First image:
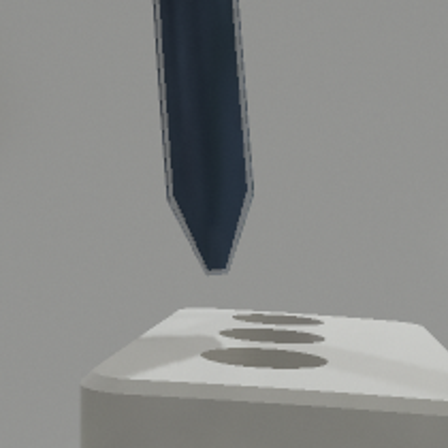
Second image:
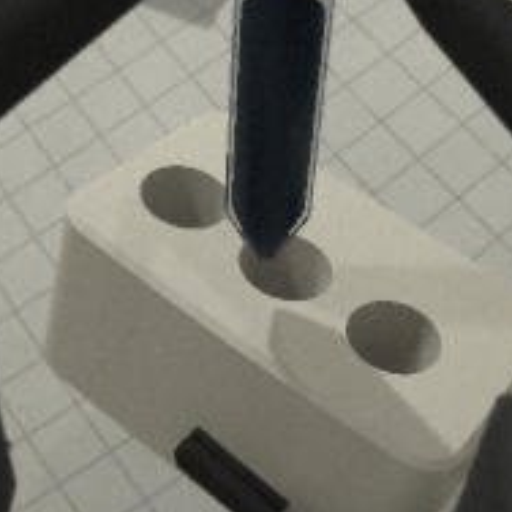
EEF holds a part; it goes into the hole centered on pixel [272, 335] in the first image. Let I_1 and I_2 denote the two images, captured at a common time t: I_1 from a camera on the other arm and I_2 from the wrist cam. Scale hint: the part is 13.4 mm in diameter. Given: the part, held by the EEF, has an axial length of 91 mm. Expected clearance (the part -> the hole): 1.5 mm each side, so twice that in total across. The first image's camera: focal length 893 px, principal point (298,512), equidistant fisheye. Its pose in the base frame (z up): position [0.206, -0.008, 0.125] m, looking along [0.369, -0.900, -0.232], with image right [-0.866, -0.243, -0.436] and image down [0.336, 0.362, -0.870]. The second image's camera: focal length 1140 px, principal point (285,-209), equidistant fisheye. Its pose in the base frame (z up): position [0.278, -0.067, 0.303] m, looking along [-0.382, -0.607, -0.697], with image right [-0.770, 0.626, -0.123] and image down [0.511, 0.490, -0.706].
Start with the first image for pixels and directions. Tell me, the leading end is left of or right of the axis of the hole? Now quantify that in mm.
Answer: Left, 9.0 mm

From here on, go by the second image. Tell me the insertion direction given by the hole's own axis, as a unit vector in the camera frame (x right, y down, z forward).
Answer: [-0.23, 0.90, 0.37]

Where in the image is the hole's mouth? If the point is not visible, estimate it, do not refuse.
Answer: (285,265)

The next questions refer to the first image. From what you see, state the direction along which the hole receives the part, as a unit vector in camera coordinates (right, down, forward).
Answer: [-0.07, 0.95, 0.32]

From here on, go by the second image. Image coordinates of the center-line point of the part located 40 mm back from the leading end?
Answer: (278,70)

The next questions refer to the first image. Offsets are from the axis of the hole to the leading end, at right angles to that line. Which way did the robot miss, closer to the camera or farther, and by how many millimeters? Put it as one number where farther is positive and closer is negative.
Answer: +1.2 mm

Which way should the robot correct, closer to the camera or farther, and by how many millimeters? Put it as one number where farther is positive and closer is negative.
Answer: -1.2 mm

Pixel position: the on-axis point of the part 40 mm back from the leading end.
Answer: (197,26)

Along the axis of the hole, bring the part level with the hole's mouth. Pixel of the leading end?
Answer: (214,331)

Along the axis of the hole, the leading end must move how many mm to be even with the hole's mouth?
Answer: 8.8 mm

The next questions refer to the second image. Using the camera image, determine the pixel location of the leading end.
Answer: (263,255)

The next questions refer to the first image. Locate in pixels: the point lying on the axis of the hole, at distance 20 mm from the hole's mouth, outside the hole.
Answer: (280,205)

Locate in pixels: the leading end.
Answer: (217,274)

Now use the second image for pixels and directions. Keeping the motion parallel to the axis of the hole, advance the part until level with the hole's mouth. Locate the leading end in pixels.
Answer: (252,290)

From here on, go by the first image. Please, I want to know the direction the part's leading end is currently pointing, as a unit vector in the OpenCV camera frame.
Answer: [0.08, 0.97, 0.22]

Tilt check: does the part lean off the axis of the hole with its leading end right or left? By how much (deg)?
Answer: Right, 8.1°

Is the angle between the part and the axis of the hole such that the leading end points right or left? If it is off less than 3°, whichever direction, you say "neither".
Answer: Right

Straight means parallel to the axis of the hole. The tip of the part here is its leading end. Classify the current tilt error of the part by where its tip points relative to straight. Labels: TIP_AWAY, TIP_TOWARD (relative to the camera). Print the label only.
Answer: TIP_TOWARD

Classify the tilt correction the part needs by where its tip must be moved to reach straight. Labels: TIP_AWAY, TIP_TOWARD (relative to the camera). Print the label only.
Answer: TIP_AWAY

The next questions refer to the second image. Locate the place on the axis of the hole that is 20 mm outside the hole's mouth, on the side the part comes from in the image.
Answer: (314,184)

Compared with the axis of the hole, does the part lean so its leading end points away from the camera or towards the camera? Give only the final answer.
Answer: Away
